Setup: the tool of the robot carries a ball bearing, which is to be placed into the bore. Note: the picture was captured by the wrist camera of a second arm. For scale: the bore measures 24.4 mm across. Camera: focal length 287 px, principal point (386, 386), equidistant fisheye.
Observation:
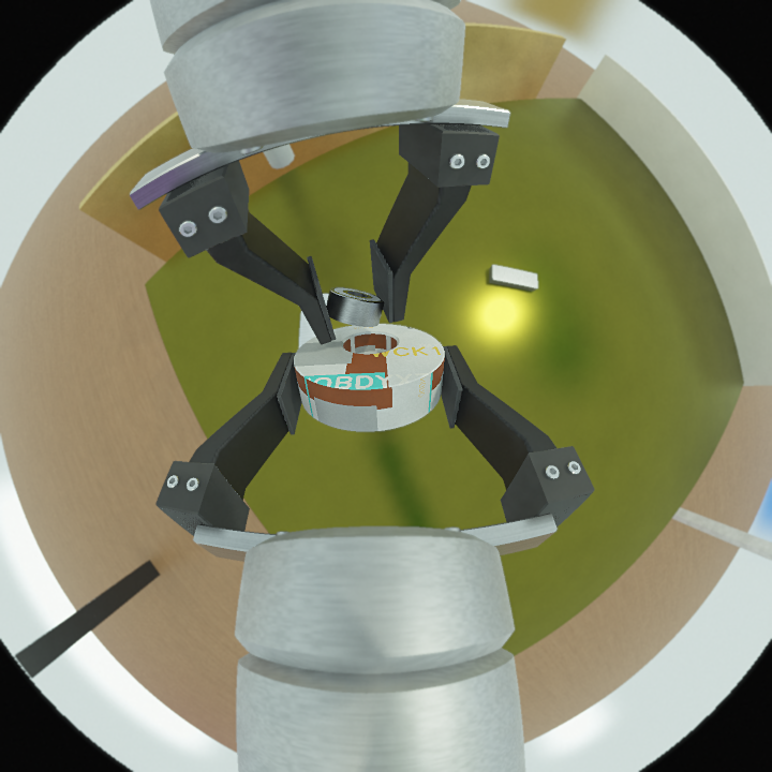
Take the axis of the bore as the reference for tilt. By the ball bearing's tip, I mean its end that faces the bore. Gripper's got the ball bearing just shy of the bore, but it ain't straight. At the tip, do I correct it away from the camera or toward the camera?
Away

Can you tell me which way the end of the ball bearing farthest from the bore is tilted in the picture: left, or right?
Right

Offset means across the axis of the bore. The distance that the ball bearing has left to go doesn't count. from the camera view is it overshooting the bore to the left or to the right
to the left
